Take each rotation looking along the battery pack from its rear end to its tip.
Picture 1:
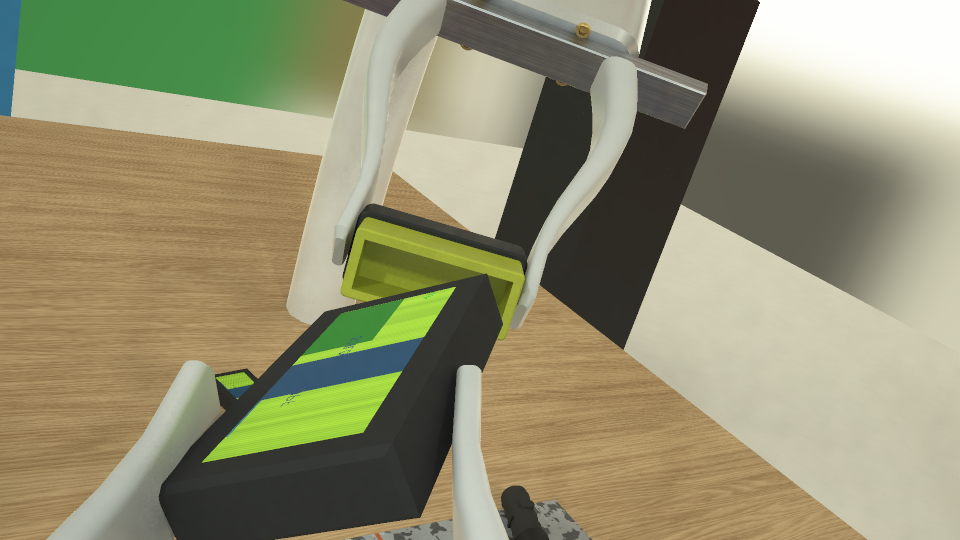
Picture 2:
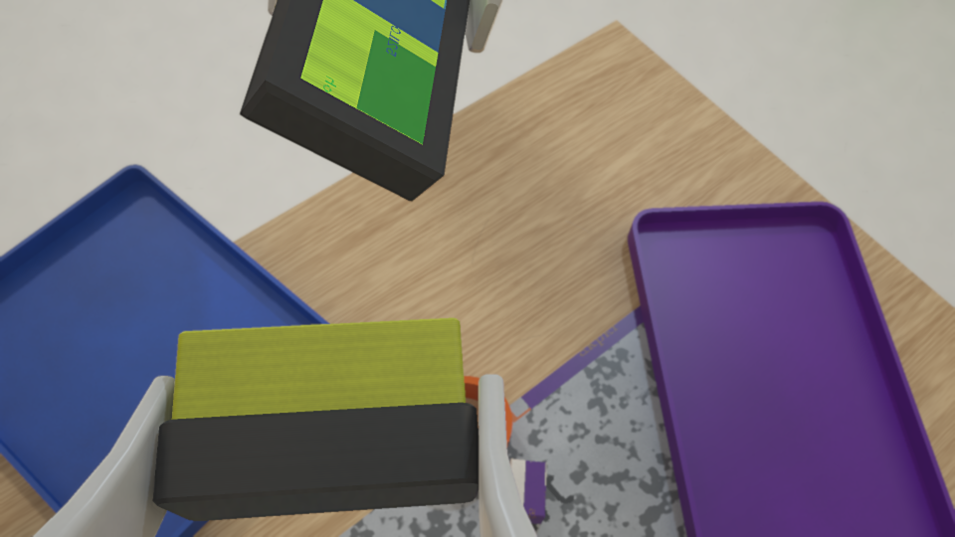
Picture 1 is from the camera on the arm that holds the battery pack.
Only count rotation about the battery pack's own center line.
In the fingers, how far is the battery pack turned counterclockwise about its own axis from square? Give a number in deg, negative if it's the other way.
18

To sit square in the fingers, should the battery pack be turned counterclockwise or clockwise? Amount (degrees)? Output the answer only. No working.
Clockwise, 18 degrees
